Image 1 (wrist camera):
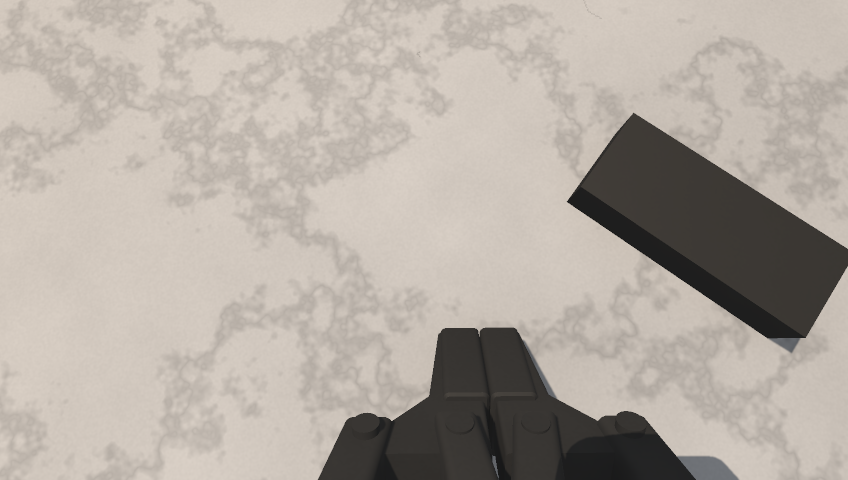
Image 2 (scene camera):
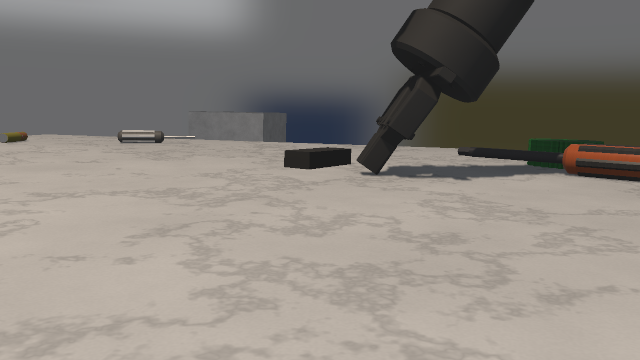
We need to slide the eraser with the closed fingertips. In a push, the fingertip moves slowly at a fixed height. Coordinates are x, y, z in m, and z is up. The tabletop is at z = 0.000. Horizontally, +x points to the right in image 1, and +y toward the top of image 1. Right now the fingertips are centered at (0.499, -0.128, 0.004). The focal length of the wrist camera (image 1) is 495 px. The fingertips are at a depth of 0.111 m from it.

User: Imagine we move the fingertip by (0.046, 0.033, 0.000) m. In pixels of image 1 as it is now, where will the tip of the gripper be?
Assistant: (669, 210)

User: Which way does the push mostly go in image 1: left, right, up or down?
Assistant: right

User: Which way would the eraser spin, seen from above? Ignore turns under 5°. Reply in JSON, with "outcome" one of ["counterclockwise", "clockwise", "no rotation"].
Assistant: {"outcome": "clockwise"}

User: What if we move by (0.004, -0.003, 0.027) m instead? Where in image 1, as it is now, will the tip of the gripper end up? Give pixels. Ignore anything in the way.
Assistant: (514, 374)

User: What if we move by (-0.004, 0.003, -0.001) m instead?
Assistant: (458, 341)
